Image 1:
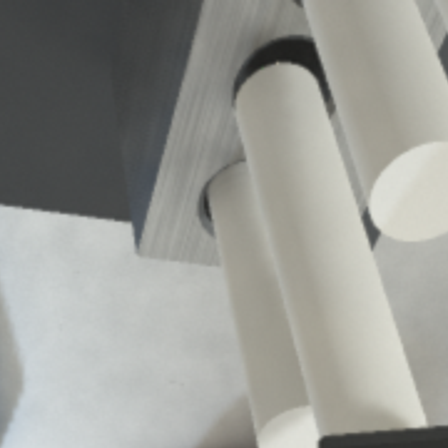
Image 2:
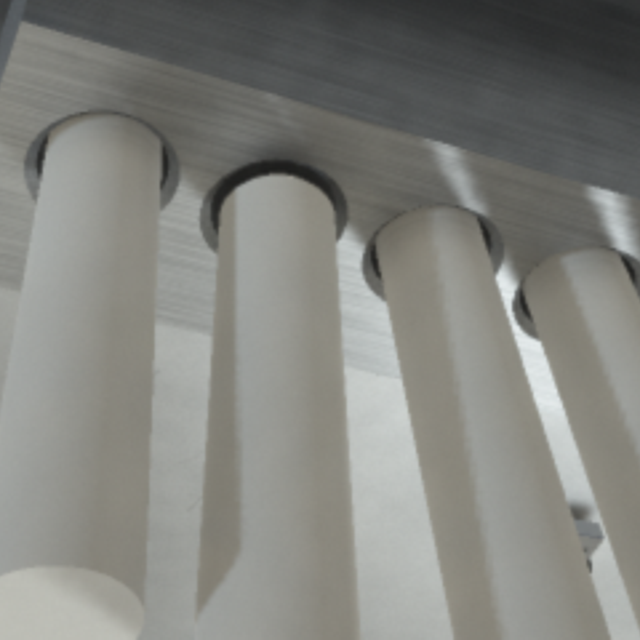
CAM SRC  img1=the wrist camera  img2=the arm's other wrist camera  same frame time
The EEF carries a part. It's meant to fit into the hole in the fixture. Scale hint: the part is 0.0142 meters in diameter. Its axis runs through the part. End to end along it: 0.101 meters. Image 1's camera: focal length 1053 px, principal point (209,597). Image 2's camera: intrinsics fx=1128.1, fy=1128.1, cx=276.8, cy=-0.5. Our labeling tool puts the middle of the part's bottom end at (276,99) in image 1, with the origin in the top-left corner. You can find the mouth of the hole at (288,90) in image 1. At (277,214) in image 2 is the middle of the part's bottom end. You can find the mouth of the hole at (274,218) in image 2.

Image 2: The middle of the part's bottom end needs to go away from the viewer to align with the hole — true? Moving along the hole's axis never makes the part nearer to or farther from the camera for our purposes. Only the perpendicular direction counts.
yes

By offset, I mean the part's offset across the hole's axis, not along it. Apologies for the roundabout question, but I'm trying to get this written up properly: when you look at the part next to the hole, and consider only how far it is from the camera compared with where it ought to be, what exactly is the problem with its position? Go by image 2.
It's too close to the camera

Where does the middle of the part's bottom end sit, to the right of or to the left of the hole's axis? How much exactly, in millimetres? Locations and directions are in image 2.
right, 0.5 mm

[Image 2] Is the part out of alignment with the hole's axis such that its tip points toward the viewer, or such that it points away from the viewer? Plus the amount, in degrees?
toward, 1°

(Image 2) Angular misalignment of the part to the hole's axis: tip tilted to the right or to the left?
right

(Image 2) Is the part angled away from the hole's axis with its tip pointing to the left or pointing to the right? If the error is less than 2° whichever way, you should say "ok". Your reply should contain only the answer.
right
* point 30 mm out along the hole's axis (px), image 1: (322,210)
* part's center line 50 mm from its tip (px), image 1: (343,329)
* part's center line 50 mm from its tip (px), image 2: (277,615)
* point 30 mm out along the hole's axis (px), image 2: (292,413)
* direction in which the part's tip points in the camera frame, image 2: [0.00, -0.53, 0.85]
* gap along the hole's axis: 2.0 mm
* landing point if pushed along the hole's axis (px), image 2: (276,203)
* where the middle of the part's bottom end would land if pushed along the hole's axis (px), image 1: (274,91)

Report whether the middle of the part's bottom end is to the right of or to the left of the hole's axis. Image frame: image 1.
left
